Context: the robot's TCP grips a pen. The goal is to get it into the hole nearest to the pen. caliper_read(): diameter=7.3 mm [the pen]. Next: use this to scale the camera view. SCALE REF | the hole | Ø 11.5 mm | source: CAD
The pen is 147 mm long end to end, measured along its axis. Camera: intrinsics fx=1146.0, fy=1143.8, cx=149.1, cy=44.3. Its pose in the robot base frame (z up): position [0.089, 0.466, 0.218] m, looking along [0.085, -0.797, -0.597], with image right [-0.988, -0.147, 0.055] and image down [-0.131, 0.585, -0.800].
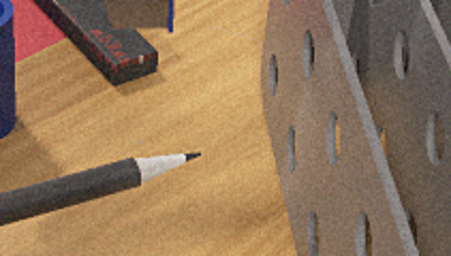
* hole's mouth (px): (291, 148)
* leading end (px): (200, 153)
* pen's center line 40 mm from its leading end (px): (45, 197)
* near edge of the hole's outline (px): (296, 148)
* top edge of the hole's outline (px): (291, 125)
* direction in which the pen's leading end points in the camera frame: [0.90, -0.22, 0.37]
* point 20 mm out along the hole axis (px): (210, 149)
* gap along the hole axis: 22.3 mm
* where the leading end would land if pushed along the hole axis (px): (291, 153)

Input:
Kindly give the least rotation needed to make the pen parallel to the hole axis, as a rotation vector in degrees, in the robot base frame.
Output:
[0, 0, -21]

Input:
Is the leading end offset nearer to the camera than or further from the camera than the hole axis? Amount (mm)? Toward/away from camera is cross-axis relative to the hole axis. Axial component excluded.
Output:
Hard to tell from this view: somewhere between 5.0 mm nearer and 6.0 mm further. A closer look or another angle would help.

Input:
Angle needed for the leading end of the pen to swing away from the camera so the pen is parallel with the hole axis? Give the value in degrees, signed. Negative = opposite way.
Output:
-16

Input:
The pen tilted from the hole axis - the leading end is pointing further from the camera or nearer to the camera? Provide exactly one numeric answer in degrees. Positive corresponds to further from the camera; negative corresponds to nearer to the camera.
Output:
+16

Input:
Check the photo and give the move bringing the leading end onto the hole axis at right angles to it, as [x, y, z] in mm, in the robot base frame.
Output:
[0.0, -0.1, 1.3]

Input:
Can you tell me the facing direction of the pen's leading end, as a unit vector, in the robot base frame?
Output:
[-0.83, -0.55, 0.00]

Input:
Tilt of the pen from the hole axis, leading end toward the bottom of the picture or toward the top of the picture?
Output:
up

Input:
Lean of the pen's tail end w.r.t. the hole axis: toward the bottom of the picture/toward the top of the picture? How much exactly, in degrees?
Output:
down, 14°

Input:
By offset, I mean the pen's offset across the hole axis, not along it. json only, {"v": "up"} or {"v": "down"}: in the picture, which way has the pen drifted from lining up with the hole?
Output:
{"v": "down"}

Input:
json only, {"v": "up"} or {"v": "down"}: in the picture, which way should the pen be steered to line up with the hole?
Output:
{"v": "up"}
